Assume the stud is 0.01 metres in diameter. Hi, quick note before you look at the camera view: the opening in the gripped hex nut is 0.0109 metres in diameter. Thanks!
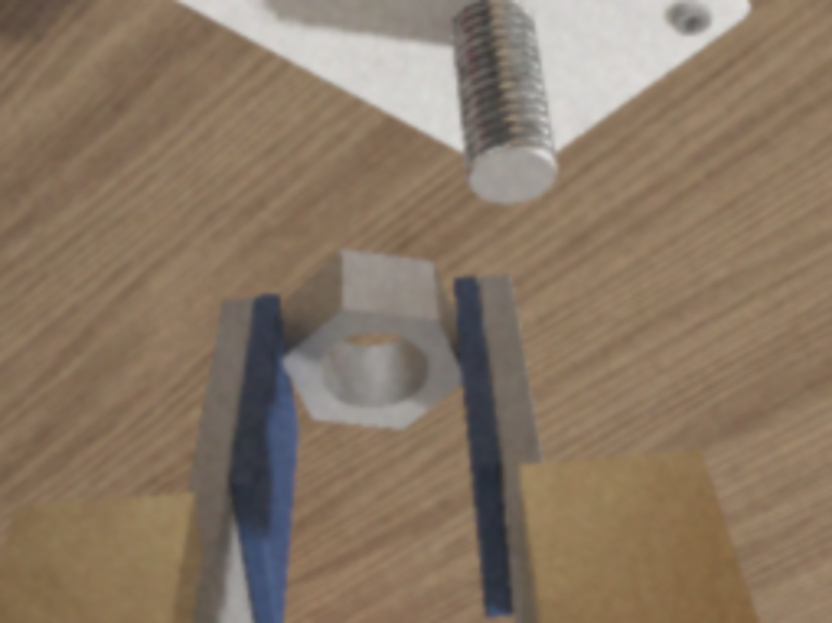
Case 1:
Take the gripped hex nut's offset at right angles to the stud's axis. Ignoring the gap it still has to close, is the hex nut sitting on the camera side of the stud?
No
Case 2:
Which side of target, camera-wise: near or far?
Far.
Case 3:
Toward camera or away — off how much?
2 mm away from the camera.
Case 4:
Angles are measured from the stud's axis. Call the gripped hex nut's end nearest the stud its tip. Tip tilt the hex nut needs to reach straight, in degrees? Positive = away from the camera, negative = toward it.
-11°
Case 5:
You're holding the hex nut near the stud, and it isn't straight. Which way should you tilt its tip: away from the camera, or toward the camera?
toward
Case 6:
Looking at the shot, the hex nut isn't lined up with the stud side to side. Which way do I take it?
Right
